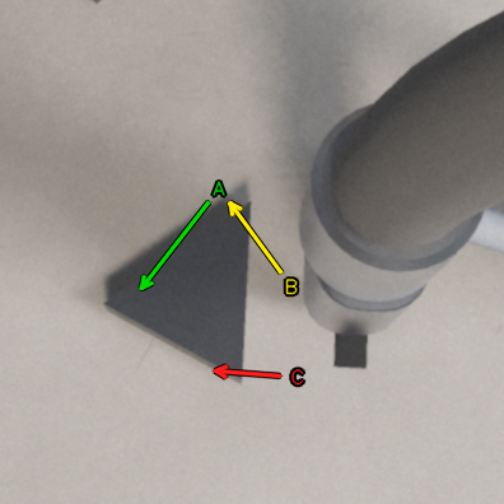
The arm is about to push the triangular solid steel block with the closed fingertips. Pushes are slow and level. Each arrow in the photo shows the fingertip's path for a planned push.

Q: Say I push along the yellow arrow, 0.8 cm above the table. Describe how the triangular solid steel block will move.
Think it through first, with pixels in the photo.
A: The push goes from (280, 272) to (230, 203).
In the photo, it goes mostly up.
The center of mass is at (199, 298).
The push's line passes right of the center of mass.
Pushing up, right of the center of mass, turns it counterclockwise.
Answer: It slides, and turns counterclockwise by about 15° (seen from above).
